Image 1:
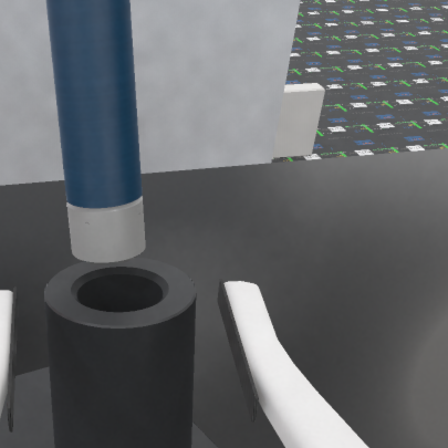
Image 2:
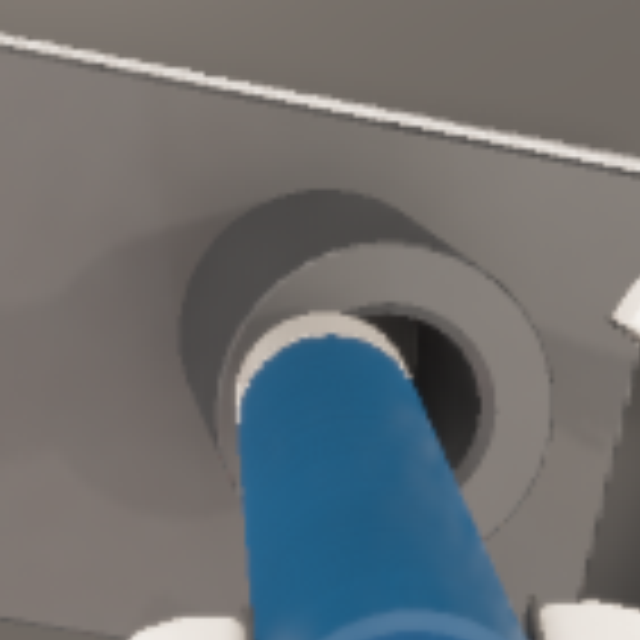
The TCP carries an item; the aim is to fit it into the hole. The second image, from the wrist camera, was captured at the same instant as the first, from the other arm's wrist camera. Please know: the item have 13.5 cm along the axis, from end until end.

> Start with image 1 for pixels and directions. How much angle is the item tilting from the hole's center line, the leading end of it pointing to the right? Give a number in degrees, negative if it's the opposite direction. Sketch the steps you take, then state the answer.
Leading end at (108, 252)
50 mm back along its center line: (89, 24)
If it were straight, that would be at (103, 25)
The difference has a component of 13.2 px to the left
At about 4.97 px/mm, that's 13.2 / 4.97 = 2.7 mm
Its tail end leans asin(2.7 / 50) = 3° that way, so its leading end points to the right
Answer: 3

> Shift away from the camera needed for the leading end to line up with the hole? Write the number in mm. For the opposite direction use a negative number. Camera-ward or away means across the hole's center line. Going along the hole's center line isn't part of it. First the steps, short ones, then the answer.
Image 1: leading end at (108, 252), hole at (119, 288)
Image 2: leading end at (322, 397), hole at (386, 412)
Let g be the gap along the axis, d the offset away from image 1's camera, and s the offset to the right in image 1
s ≈ -2.2 mm
In image 1 it looks 8.2 mm out along the axis: 0.89 g + 0.46 d = 8.2
In image 2 it looks -5.0 mm out along the axis: 0.24 g - 0.94 d - 0.23 s = -5.0
Solving: g = 5.5 mm, d = 7.3 mm
Answer: -7.3

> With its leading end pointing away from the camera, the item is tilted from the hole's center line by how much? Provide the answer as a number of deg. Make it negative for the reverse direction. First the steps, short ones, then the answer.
Leading end at (108, 252)
50 mm back along its center line: (89, 24)
If it were straight, that would be at (103, 25)
The difference has a component of 2.4 px further from the camera
At about 0.81 px/mm, that's 2.4 / 0.81 = 3.0 mm
Its tail end leans asin(3.0 / 50) = 3° that way, so its leading end points nearer to the camera
Answer: -3
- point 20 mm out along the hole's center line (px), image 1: (118, 204)
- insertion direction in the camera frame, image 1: [0.04, 0.89, 0.45]
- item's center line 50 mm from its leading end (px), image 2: (352, 517)
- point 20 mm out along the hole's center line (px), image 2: (419, 452)
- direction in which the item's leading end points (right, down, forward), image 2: [-0.02, -0.26, 0.97]
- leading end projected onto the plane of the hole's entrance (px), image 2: (315, 387)
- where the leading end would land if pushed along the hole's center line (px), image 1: (109, 274)

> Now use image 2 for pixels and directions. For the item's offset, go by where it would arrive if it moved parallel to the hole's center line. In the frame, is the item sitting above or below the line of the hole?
Above

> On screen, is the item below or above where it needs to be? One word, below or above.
above
